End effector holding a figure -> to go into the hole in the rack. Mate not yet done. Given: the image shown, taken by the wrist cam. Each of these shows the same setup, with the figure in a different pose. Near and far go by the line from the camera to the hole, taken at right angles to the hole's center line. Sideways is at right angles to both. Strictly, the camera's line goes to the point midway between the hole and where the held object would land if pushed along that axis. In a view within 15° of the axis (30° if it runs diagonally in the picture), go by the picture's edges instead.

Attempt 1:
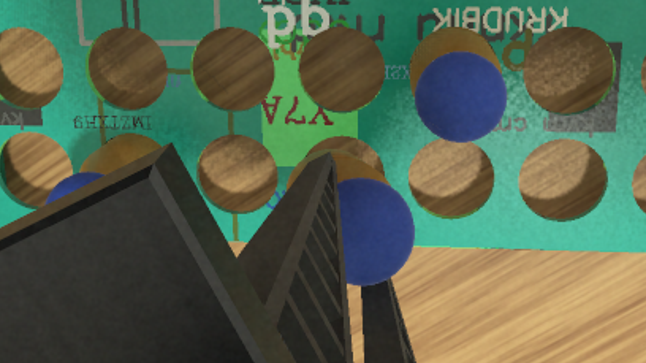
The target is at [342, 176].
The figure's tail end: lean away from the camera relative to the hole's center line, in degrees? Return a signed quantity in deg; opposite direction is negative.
-14
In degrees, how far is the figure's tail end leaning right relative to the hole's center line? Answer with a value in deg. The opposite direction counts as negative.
9
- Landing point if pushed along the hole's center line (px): [338, 170]
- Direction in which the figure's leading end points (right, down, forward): [-0.12, -0.05, 0.99]

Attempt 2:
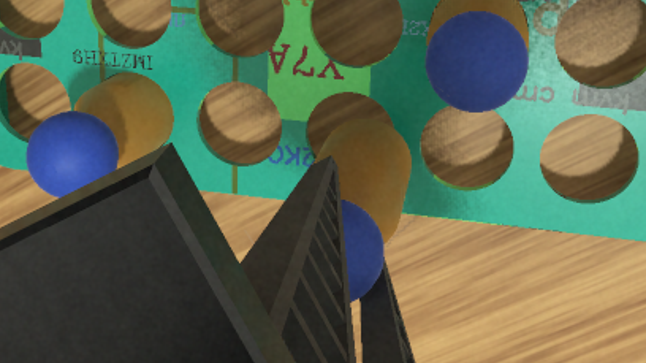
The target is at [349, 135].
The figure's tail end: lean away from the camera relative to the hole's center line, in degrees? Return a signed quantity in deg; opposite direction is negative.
0
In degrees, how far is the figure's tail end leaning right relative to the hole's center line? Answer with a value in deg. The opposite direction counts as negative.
1
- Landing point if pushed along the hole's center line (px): [370, 151]
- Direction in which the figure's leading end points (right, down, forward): [0.18, -0.31, 0.94]

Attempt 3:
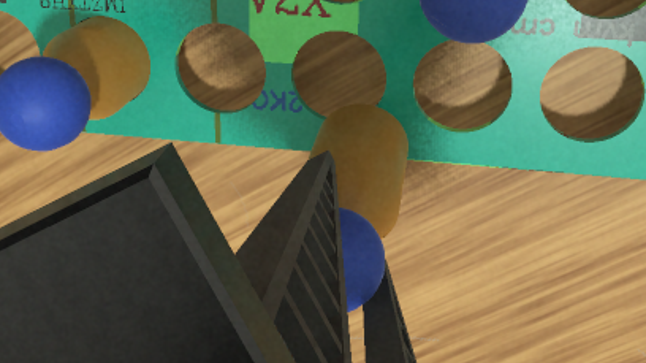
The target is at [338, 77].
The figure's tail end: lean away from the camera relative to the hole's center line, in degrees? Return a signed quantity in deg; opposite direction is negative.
5
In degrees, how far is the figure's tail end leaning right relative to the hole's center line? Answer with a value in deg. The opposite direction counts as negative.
2
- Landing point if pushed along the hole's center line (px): [363, 143]
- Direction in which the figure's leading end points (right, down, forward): [0.15, -0.43, 0.89]

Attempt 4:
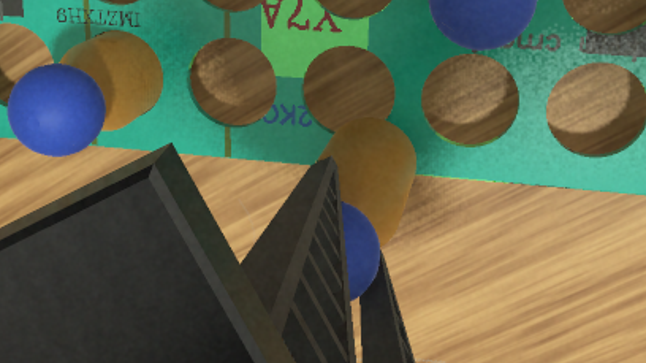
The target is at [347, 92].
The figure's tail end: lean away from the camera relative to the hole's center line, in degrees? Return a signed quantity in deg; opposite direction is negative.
3
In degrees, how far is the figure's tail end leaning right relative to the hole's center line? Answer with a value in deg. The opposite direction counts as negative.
-2
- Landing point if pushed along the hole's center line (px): [372, 156]
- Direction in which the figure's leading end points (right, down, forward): [0.22, -0.32, 0.92]

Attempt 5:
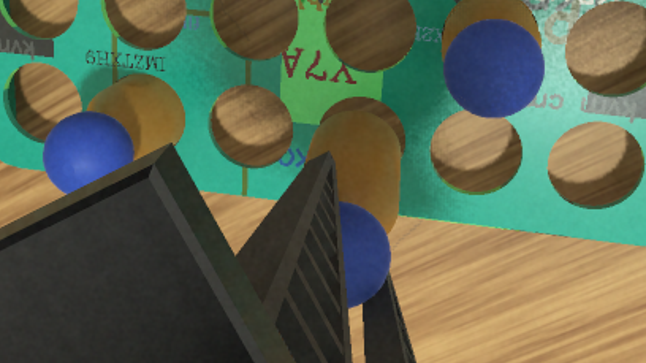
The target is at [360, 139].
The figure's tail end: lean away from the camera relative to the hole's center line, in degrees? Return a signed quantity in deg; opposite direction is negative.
3
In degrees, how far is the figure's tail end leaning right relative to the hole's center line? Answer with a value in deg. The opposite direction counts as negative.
5
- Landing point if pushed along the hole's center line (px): [360, 139]
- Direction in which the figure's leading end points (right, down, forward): [0.10, -0.36, 0.93]

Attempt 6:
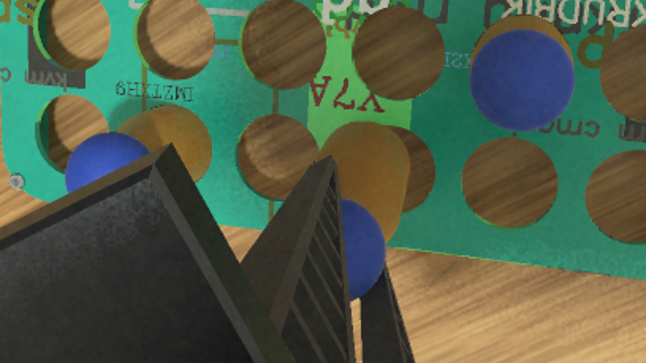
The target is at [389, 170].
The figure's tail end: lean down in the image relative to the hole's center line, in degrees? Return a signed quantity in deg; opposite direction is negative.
7
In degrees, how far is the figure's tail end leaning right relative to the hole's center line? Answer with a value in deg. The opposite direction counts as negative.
3
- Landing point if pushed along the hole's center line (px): [367, 160]
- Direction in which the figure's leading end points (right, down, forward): [0.17, -0.29, 0.94]
